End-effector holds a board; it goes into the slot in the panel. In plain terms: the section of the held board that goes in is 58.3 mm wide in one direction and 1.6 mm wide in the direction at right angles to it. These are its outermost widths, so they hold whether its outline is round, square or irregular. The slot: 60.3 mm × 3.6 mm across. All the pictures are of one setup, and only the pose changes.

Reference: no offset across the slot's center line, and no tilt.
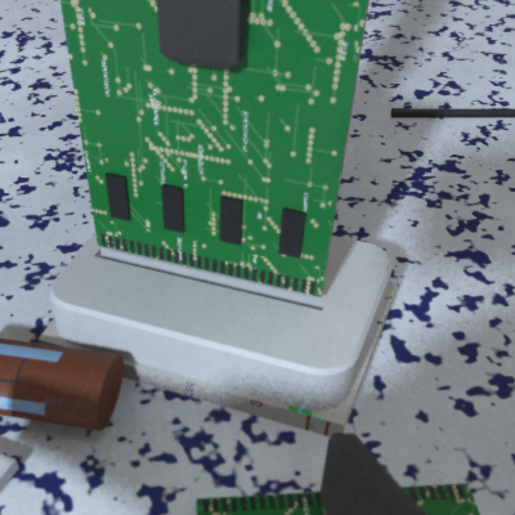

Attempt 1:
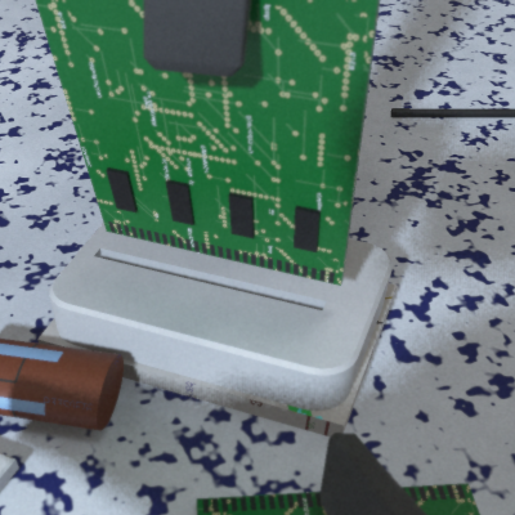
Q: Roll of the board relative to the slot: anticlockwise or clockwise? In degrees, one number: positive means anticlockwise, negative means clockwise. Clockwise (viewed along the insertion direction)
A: 0

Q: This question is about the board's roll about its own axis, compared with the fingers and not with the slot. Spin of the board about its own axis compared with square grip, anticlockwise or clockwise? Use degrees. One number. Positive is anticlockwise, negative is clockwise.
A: -14

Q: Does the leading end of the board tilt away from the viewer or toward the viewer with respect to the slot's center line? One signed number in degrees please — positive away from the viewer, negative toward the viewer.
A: 13
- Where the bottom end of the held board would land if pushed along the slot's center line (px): (218, 286)
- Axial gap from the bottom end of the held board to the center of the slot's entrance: 0.0089 m

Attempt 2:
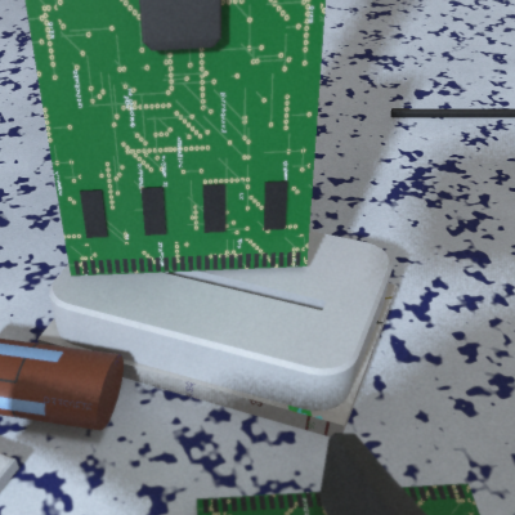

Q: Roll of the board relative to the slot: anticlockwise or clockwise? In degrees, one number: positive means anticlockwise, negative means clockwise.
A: 23

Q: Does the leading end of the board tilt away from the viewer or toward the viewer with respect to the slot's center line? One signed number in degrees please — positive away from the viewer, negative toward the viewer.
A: -12
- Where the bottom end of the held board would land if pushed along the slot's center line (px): (187, 273)
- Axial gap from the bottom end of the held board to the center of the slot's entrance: 0.0008 m

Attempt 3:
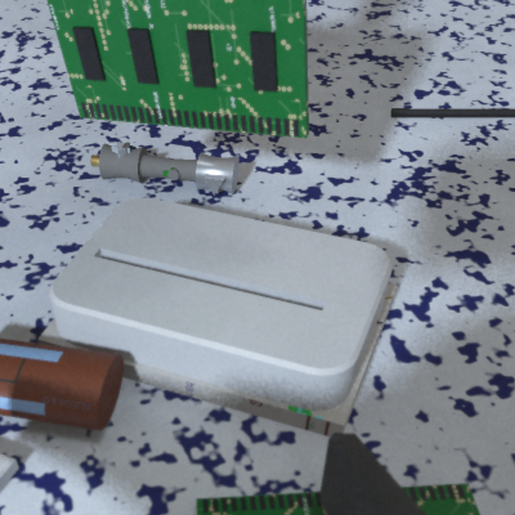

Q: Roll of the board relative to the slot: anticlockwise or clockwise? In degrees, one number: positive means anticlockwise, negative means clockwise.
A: -4

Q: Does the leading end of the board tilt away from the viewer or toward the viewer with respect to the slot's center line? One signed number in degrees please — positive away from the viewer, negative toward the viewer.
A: 1
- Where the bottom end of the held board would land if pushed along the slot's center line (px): (189, 234)
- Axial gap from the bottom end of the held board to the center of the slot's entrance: 0.0285 m

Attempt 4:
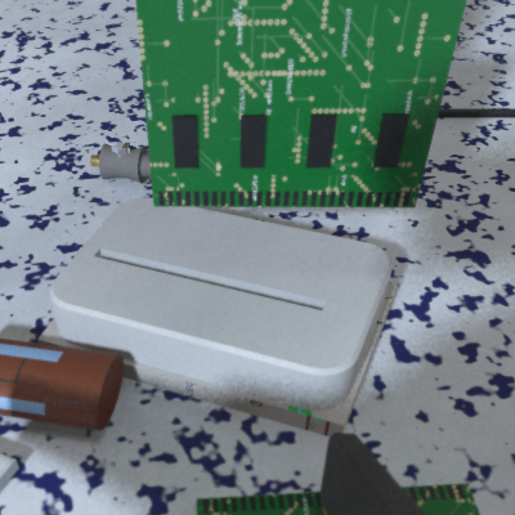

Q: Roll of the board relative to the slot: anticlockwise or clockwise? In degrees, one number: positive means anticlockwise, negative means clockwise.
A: 18

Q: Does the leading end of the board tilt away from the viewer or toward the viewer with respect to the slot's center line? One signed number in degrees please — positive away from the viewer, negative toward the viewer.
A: 0
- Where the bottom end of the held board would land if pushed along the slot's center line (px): (275, 272)
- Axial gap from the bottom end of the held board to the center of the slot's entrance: 0.0180 m

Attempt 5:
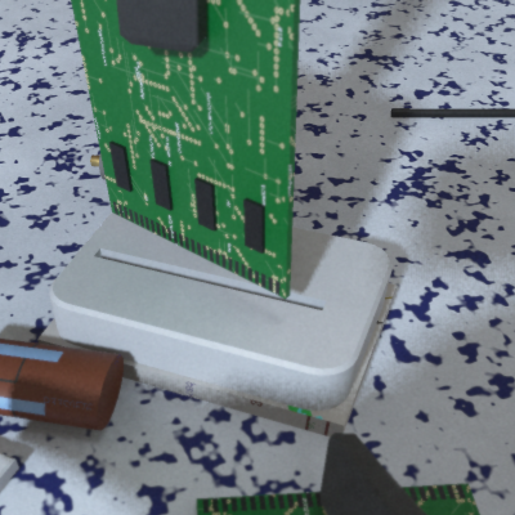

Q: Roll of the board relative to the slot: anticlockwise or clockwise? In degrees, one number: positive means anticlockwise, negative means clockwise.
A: -21

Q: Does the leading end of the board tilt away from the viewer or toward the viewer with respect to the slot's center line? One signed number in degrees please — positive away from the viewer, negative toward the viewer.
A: -1
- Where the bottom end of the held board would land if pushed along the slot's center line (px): (194, 270)
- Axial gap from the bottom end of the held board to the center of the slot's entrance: 0.0057 m

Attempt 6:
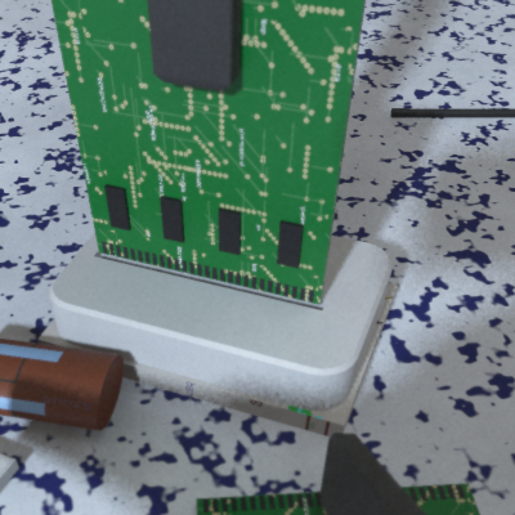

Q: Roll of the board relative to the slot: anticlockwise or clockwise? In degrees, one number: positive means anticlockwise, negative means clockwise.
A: 0

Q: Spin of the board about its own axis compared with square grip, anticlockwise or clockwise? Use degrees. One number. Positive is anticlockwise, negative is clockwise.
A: 0

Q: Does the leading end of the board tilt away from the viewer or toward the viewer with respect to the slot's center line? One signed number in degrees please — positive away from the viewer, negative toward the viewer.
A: 3
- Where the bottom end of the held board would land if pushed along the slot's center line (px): (205, 277)
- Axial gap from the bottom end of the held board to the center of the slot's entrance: 0.0004 m

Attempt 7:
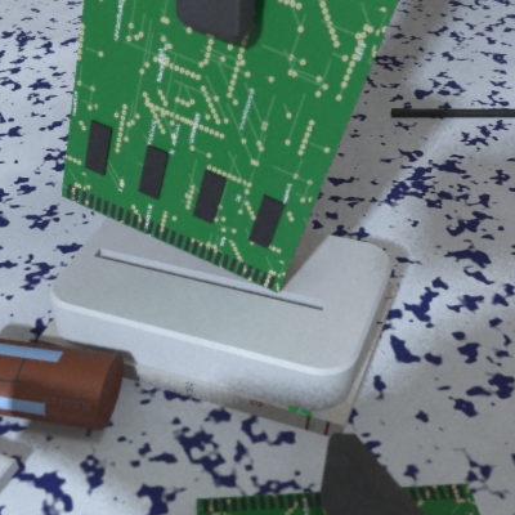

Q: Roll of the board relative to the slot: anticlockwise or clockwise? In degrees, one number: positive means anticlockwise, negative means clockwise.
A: 0

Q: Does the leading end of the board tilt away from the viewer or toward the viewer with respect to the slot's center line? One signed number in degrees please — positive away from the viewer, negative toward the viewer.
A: -3
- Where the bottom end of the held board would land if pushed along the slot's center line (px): (170, 268)
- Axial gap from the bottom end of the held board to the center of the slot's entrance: 0.0073 m
